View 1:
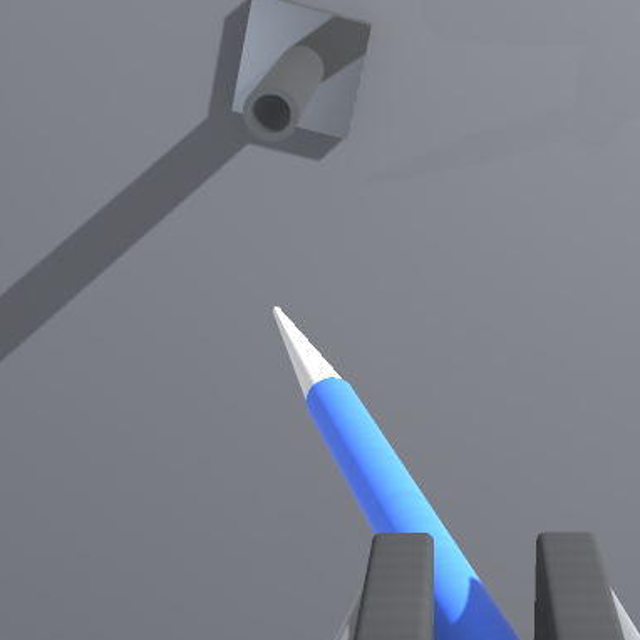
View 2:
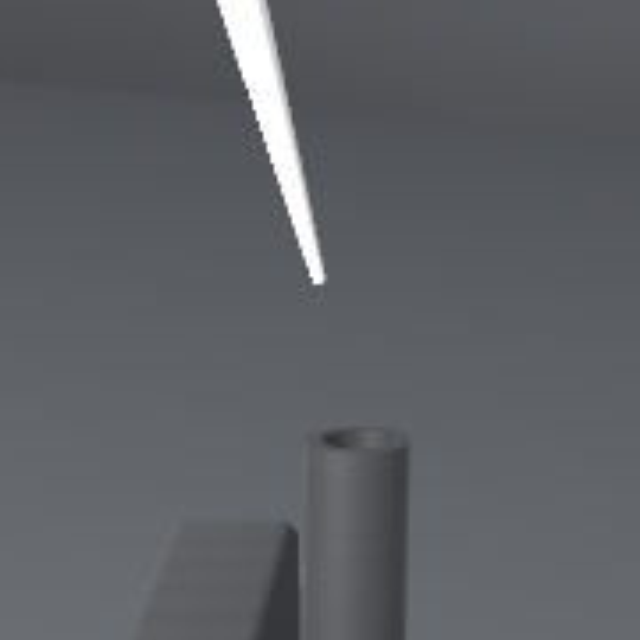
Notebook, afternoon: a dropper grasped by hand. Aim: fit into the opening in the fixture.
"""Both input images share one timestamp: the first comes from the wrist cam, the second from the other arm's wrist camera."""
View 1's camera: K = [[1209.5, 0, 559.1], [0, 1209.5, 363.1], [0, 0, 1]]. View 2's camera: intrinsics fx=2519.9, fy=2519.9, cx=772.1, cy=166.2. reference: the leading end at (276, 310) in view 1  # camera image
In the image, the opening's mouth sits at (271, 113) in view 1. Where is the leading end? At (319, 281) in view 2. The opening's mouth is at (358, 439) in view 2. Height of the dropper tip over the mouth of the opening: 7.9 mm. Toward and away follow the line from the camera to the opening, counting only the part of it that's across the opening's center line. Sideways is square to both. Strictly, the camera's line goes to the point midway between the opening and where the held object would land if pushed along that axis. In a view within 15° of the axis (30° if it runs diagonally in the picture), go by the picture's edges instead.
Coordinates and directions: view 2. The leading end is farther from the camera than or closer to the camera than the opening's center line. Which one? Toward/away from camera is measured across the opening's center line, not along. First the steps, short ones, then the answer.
View 2: leading end at (319, 281), opening at (358, 439)
View 1: leading end at (276, 310), opening at (271, 113)
Let g be the gap along the axis, d the offset away from view 2's camera, and s the offset to the right in view 2
s ≈ -3.9 mm
In view 2 it looks 16.1 mm out along the axis: 0.97 g + 0.26 d = 16.1
In view 1 it looks 28.0 mm out along the axis: 0.22 g + 0.86 d + 0.46 s = 28.0
Solving: g = 7.9 mm, d = 32.6 mm
Answer: farther

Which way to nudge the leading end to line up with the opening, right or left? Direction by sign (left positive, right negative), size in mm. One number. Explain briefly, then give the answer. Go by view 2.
Leading end at (319, 281), opening at (358, 439)
Gap along the axis ≈ 7.9 mm
Pushed straight in, it lands at (318, 356)
Its miss has a component of 41.4 px left
Scale that way ≈ 10.49 px/mm
Offset = 41.4 / 10.49 = 3.9 mm
Answer: -3.9

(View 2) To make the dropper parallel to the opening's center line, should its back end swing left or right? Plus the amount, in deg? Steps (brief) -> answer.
Leading end at (319, 281)
20 mm back along its center line: (268, 95)
If it were straight, that would be at (322, 87)
The difference has a component of 53.9 px left
At about 10.1 px/mm, that's 53.9 / 10.1 = 5.3 mm
Its back end leans asin(5.3 / 20) = 15° that way, so its leading end points right
Answer: right, 15°

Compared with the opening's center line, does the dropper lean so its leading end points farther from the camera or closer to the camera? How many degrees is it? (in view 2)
farther, 4°
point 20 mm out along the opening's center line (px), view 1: (256, 136)
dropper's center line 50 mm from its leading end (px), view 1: (336, 409)
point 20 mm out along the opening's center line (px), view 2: (362, 221)
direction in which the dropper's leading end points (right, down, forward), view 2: [0.21, 0.94, 0.26]
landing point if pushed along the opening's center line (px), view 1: (281, 296)

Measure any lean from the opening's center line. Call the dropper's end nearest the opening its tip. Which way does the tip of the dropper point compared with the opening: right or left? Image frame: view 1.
Left

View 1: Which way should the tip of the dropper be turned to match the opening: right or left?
Right
